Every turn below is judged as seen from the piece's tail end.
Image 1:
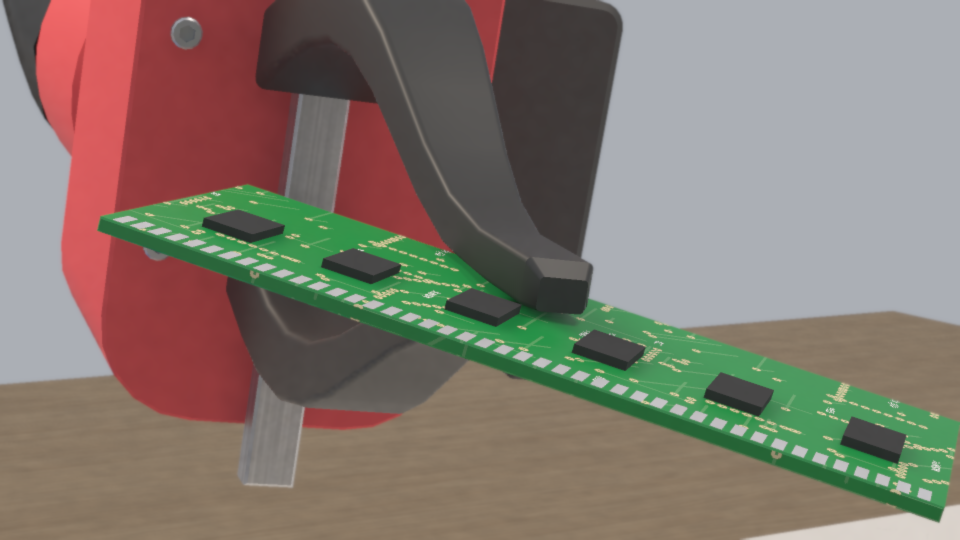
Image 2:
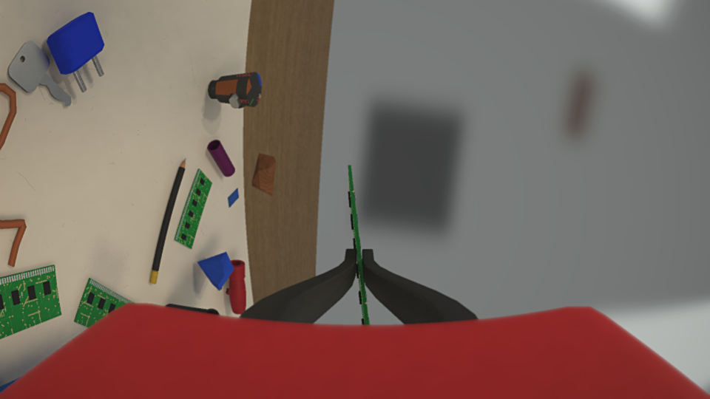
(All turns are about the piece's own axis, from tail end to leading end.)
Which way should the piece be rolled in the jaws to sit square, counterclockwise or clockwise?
Clockwise

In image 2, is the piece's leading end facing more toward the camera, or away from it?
Away
